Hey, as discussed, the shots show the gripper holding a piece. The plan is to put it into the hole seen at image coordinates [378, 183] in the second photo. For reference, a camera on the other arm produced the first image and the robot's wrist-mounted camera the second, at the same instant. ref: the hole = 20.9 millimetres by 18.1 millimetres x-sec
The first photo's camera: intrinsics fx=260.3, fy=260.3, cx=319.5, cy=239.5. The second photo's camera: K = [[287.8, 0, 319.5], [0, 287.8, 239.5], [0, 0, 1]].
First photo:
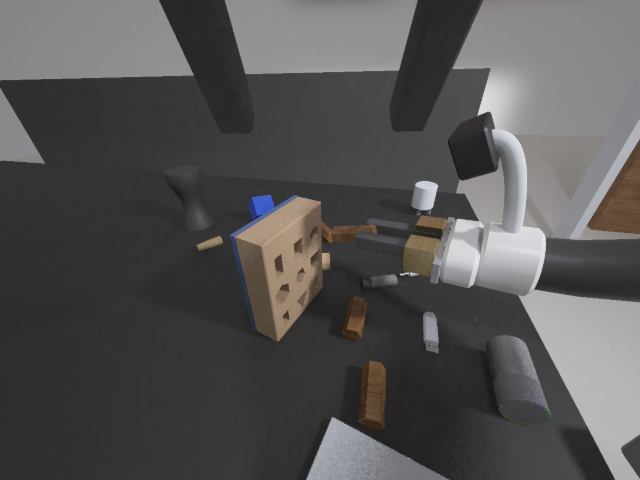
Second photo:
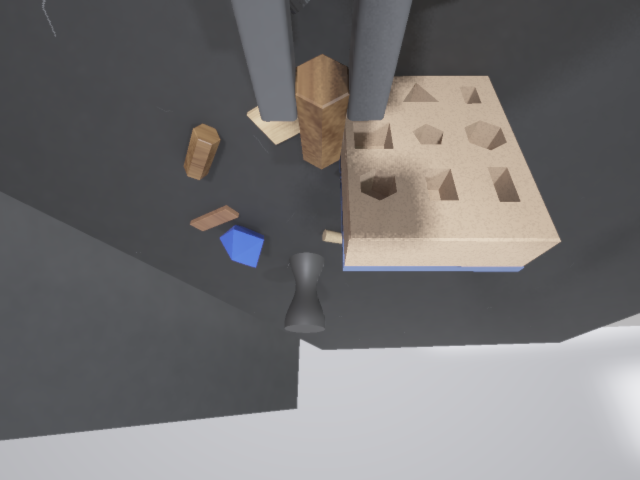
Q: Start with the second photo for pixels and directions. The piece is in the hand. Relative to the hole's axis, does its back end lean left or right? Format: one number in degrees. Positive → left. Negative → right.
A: -3
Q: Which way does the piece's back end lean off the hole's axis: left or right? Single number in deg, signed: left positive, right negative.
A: -3
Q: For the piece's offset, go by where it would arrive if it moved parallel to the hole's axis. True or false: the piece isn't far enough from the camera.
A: False
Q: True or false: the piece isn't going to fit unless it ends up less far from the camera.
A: True
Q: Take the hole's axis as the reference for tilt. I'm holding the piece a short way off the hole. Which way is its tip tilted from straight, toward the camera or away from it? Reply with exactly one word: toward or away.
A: away
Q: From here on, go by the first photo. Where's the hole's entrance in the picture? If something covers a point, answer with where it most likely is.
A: [314, 234]
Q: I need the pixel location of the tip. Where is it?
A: [335, 234]
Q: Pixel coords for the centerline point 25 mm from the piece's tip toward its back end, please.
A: [353, 233]
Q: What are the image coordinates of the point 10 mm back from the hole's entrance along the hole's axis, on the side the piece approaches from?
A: [322, 236]
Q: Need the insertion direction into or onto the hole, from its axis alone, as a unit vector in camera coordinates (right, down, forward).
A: [-0.87, -0.26, 0.43]
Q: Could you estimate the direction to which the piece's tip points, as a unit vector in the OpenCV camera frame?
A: [-0.81, 0.02, 0.59]
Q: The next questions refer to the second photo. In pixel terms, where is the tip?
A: [321, 150]
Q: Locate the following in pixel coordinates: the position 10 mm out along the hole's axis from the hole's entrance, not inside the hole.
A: [381, 170]
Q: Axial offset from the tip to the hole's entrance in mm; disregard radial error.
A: 10.8 mm
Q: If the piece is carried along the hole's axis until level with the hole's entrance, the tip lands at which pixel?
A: [321, 165]
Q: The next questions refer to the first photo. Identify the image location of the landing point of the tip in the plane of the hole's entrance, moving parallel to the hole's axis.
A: [327, 232]
